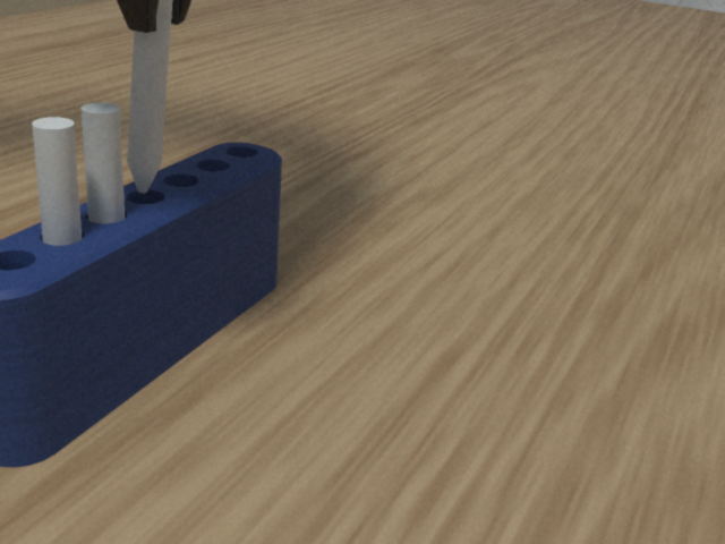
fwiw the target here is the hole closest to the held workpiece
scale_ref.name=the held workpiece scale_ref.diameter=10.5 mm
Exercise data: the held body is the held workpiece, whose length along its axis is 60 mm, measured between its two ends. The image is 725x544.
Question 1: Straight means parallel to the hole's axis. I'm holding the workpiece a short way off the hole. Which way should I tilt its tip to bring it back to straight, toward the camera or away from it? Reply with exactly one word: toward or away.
away
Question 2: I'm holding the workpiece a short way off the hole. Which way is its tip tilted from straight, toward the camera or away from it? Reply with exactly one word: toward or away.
toward
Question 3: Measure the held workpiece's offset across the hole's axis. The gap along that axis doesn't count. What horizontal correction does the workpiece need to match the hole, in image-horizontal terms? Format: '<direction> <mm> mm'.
right 1 mm
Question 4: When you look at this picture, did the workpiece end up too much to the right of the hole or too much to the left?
left
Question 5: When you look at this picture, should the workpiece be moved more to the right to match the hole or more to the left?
right
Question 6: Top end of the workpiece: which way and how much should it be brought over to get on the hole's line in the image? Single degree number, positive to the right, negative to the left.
-5°
